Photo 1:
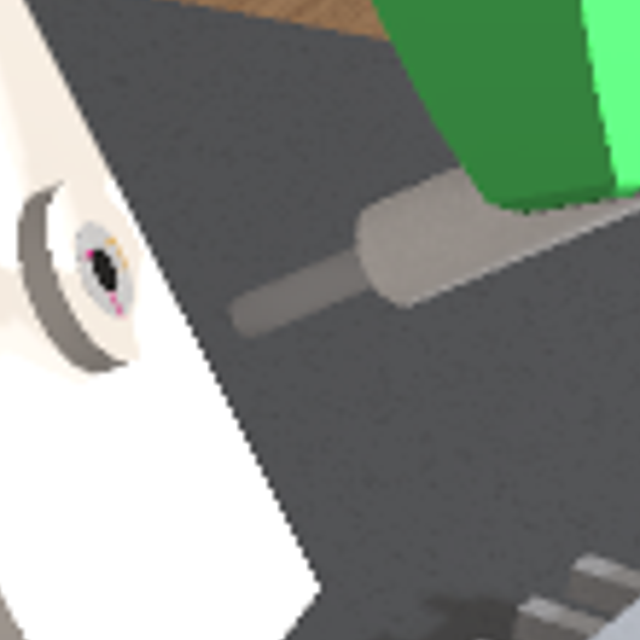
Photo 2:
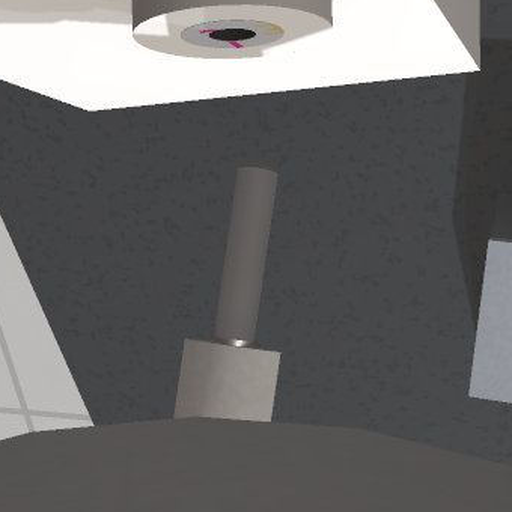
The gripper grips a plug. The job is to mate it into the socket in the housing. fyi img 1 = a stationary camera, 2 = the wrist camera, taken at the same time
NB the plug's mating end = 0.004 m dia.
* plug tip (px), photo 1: [239, 319]
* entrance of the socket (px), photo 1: [104, 270]
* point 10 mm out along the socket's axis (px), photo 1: [194, 234]
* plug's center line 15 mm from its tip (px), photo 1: [365, 266]
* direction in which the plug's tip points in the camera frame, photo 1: [-0.69, 0.25, 0.68]
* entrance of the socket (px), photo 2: [232, 34]
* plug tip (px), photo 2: [258, 165]
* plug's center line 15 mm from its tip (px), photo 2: [237, 315]
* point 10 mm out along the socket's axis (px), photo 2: [234, 144]
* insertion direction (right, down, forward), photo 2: [-0.02, -1.00, -0.01]
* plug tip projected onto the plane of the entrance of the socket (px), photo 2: [256, 56]
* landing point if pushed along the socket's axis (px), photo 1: [143, 356]

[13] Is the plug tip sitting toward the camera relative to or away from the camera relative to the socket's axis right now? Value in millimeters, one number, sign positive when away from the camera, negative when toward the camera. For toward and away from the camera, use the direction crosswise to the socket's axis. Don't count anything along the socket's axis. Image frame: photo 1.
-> +1.2

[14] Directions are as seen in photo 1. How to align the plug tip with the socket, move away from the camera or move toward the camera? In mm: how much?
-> 1.2 mm toward

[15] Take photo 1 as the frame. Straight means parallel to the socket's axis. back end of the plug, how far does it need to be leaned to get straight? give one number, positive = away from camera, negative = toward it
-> +9°

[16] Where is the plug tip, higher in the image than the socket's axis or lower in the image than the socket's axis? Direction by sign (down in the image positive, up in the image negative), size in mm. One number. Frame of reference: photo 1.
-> +8.8

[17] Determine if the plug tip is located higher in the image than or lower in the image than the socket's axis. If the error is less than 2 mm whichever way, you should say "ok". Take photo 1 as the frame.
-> lower
